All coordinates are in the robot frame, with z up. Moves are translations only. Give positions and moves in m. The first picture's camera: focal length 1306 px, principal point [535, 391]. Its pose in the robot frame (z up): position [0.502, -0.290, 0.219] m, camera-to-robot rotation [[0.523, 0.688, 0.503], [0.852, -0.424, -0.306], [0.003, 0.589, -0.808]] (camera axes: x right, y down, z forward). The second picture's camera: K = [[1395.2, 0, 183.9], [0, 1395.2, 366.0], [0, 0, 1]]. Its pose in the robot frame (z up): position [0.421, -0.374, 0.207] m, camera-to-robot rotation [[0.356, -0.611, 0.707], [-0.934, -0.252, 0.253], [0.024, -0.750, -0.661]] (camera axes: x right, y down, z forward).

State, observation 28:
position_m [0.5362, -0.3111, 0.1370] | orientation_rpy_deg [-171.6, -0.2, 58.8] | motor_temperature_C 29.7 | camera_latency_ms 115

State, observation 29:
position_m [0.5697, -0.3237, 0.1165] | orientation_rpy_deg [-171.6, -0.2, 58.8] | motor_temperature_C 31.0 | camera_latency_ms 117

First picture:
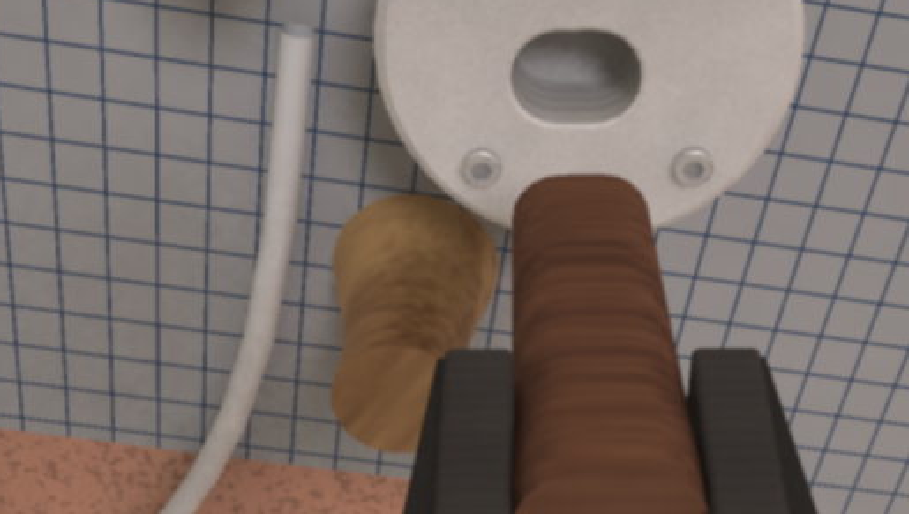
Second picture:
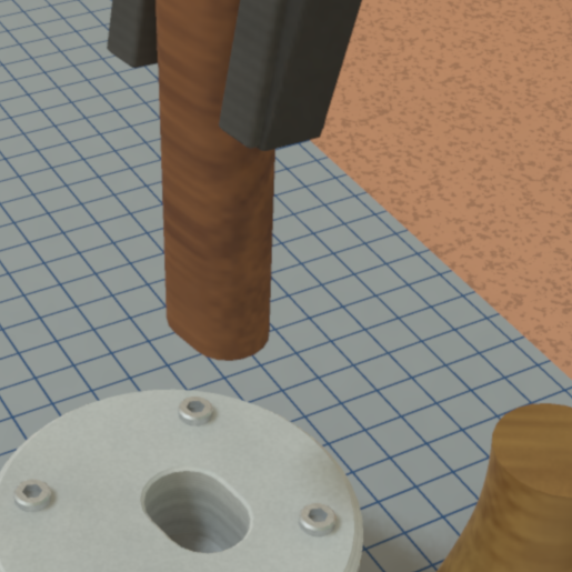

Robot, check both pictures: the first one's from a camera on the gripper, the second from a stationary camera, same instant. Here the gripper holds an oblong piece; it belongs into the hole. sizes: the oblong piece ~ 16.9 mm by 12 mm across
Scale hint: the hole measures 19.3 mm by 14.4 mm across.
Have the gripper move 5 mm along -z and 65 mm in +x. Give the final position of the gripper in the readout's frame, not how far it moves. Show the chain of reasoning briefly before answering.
Now at [0.5697, -0.3237, 0.1165]
Move by [0.0650, 0.0000, -0.0050]
x: 0.5697 + 0.0650 = 0.6347
y: -0.3237 + 0.0000 = -0.3237
z: 0.1165 - 0.0050 = 0.1115
=> [0.6347, -0.3237, 0.1115]
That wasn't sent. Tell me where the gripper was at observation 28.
[0.5362, -0.3111, 0.1370]
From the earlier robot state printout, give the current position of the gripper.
[0.5697, -0.3237, 0.1165]
